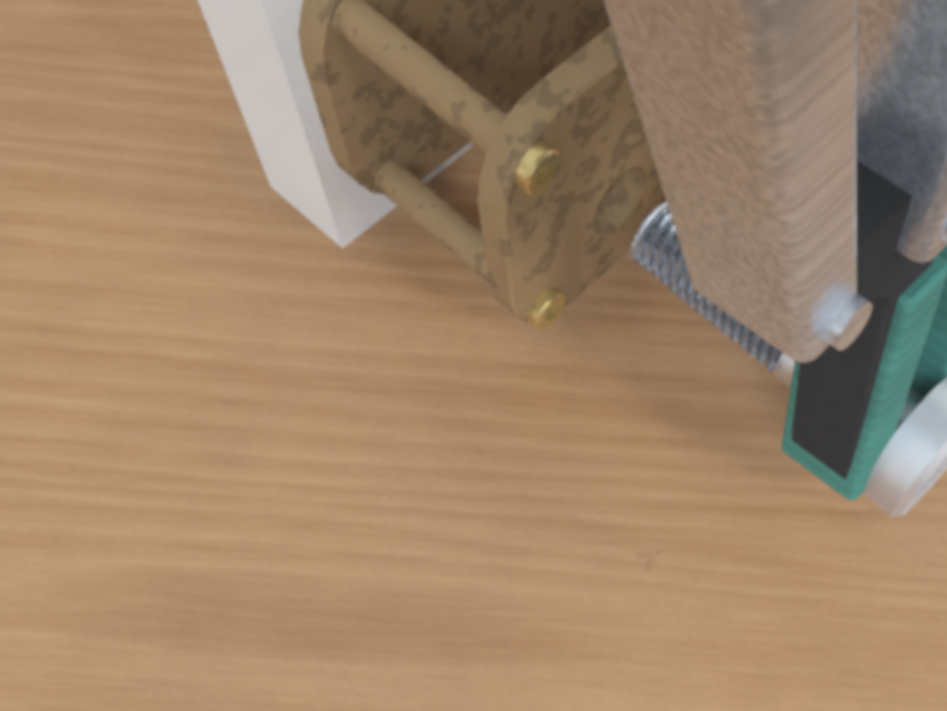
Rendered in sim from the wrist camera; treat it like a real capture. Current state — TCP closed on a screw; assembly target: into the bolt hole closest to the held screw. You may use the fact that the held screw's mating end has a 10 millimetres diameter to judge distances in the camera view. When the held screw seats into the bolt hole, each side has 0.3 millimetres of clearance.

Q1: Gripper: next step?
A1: It's lined up and straight, so guide it straight in.
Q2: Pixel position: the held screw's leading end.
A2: (653, 230)
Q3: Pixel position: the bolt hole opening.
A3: (619, 201)
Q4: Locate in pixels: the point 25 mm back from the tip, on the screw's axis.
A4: (791, 341)
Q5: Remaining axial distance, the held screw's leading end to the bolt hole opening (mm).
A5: 6.5 mm
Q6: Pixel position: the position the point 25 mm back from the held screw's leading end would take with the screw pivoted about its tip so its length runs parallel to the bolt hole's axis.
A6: (791, 341)
